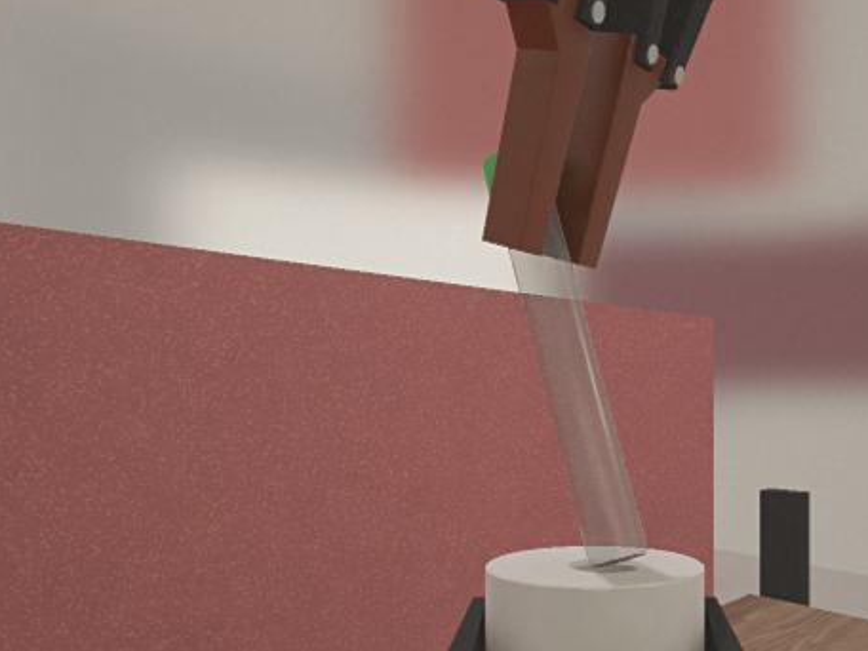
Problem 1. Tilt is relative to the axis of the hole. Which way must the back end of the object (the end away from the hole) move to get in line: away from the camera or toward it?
Toward it

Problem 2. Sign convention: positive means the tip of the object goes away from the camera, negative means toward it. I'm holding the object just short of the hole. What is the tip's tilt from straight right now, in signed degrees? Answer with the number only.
-6

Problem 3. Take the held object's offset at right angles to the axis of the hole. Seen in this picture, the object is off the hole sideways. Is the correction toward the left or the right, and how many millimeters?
Toward the left, 3.4 mm

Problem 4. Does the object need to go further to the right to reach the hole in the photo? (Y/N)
N

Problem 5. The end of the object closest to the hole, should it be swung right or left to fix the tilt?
It should be swung left.

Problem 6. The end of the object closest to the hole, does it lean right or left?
It leans right.
